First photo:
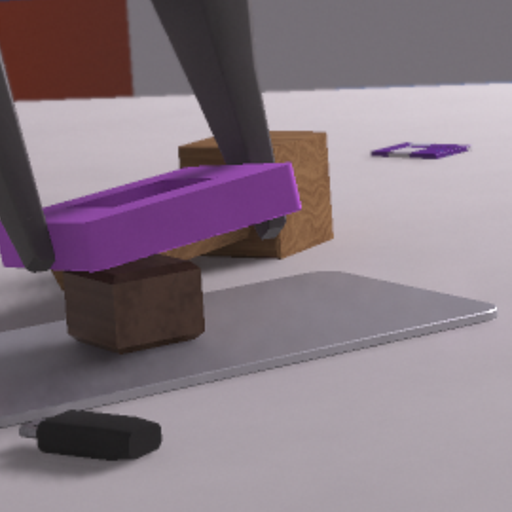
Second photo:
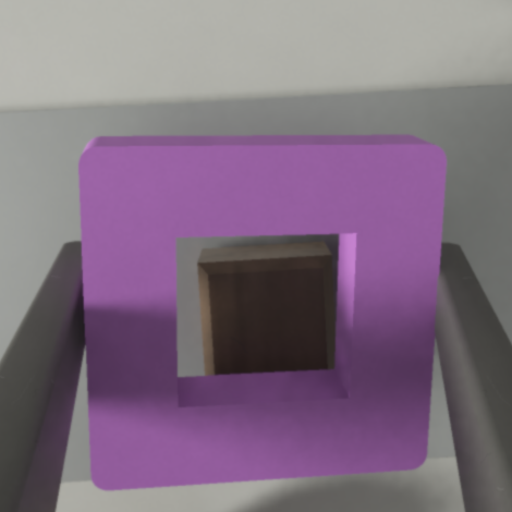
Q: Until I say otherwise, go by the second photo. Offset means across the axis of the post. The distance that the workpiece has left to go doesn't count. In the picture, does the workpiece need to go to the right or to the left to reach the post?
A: It needs to go to the right.

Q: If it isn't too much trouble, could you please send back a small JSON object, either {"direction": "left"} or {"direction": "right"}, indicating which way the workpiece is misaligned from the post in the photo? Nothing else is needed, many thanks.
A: {"direction": "left"}

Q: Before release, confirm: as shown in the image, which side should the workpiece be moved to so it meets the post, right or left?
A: Right

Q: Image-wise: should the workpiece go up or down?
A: Down

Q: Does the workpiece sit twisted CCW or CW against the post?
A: It sits twisted 4° CW.

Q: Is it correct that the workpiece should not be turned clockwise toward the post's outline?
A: Yes

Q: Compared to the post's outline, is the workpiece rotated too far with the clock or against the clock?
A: with

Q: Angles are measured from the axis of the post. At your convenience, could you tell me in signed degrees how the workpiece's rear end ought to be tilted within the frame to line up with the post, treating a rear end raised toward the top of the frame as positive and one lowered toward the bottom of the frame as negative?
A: +7°

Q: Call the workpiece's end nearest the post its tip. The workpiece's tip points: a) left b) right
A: a

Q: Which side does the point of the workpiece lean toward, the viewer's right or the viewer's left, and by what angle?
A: The viewer's left, 7°

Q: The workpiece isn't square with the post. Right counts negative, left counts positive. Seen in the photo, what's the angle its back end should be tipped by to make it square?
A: 7°
